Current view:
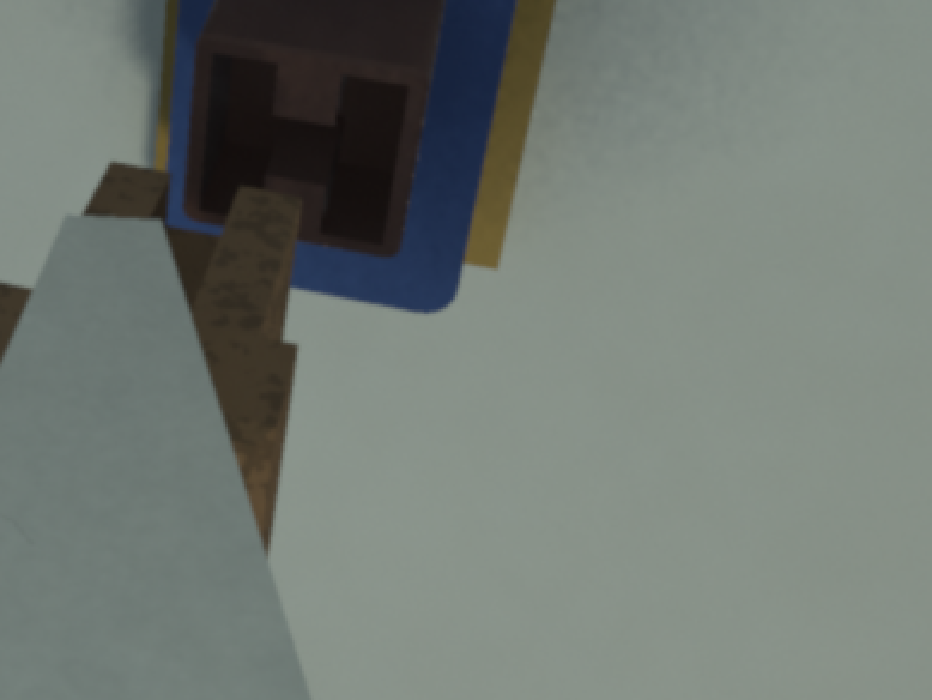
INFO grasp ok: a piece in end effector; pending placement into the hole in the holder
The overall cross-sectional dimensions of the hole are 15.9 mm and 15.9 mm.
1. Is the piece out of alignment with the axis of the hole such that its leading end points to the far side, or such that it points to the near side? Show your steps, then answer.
Leading end at (197, 260)
10 mm back along its center line: (168, 330)
If it were straight, that would be at (169, 337)
The difference has a component of 6.4 px to the near side
At about 9.93 px/mm, that's 6.4 / 9.93 = 0.6 mm
Its back end leans asin(0.6 / 10) = 3° that way, so its leading end points to the far side
So: Far side

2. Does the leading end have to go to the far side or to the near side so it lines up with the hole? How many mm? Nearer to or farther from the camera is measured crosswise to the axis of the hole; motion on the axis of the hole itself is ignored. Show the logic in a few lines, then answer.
Leading end at (197, 260), hole at (299, 151)
Gap along the axis ≈ 8.8 mm
Pushed straight in, it lands at (218, 200)
Its miss has a component of 71.9 px to the far side
Scale that way ≈ 9.7 px/mm
Offset = 71.9 / 9.7 = 7.4 mm
So: 7.4 mm to the near side

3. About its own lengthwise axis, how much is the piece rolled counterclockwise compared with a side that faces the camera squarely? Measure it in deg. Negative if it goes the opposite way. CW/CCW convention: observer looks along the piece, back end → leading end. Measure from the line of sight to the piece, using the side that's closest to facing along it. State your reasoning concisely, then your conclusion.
Across its leading end, its midline runs from (105, 241) to (291, 279)
Square to the camera, that would run from (108, 224) to (286, 296)
So it's rolled about 13° counterclockwise
So: 13

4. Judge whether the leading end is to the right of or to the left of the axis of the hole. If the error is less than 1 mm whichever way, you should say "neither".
Left
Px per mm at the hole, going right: 12.2
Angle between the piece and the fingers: 14 degrees
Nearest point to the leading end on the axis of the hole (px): (281, 210)
